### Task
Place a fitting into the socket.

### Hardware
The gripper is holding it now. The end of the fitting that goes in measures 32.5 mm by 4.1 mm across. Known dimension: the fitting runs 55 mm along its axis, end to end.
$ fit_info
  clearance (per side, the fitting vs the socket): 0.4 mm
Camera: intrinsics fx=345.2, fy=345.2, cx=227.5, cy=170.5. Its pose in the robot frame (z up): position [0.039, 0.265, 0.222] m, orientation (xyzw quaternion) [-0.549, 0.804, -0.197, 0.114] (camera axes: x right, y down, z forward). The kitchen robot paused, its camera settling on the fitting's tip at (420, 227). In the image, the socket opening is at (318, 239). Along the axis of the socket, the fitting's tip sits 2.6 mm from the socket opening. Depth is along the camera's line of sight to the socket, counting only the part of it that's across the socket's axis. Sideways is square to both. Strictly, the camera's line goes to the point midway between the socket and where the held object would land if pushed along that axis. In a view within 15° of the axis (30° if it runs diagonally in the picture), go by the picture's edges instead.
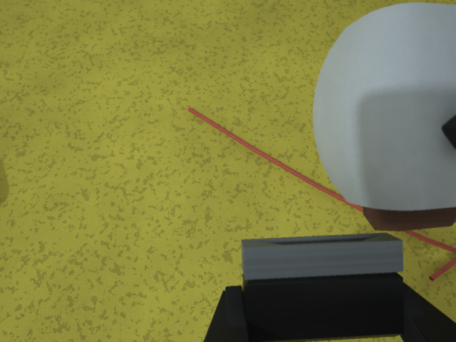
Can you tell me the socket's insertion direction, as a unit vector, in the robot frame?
[-0.83, 0.27, -0.49]

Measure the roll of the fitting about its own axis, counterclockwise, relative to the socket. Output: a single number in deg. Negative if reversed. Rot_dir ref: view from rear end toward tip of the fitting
+10.6

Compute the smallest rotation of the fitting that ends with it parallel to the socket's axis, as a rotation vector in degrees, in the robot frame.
[0, 0, 0]

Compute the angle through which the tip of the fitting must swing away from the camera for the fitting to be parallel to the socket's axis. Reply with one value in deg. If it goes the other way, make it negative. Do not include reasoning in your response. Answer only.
0.0

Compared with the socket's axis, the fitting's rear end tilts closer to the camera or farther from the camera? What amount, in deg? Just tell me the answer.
0.0°

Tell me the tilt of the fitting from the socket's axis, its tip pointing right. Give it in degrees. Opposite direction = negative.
0.0

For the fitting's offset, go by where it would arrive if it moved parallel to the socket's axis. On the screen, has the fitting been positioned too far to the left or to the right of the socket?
It has been positioned too far to the right.

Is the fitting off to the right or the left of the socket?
It's off to the right.
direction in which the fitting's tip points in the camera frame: [0.04, 1.00, 0.05]
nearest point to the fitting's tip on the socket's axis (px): (318, 230)
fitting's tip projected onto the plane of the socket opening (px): (420, 236)
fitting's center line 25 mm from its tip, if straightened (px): (420, 135)
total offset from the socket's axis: 27.8 mm
